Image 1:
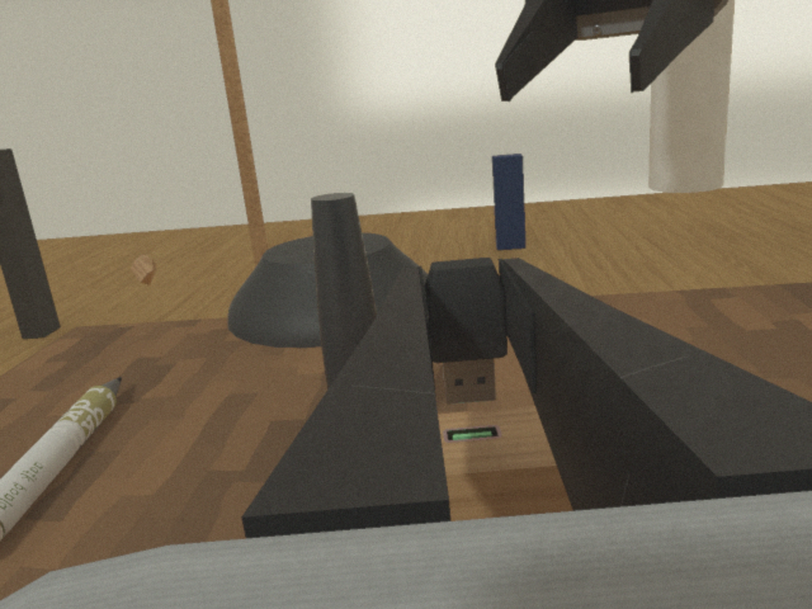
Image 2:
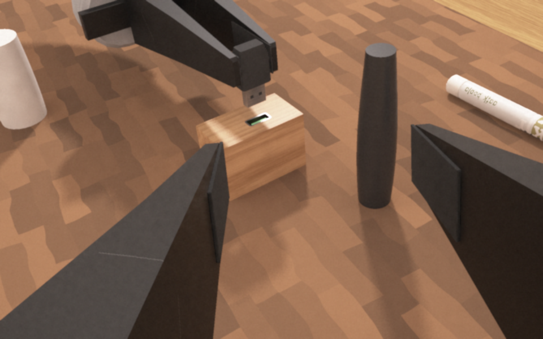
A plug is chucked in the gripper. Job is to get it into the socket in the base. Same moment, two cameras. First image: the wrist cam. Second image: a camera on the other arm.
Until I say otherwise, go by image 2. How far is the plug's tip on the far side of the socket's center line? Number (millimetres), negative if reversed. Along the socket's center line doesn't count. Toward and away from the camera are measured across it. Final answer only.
1

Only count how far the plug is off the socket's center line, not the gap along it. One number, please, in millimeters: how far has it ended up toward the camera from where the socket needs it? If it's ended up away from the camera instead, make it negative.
-1 mm

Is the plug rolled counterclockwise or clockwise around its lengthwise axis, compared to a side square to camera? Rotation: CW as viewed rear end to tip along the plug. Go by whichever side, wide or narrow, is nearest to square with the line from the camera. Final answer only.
counterclockwise

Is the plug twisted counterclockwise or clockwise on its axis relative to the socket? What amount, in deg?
0°
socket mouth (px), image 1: x=472, y=433
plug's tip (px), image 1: x=470, y=398
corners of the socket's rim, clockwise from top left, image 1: x=446, y=430, x=495, y=426, x=498, y=436, x=447, y=440
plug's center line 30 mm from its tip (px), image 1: x=463, y=280
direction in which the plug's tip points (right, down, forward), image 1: [0.09, 0.94, 0.32]
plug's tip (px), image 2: x=254, y=102
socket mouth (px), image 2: x=258, y=119
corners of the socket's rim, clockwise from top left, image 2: x=246, y=121, x=265, y=113, x=270, y=117, x=250, y=125
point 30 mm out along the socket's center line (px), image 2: x=252, y=71
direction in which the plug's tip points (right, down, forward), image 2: [0.08, 0.78, 0.62]
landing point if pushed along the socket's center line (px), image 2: x=256, y=118
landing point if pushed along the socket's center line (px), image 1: x=472, y=436
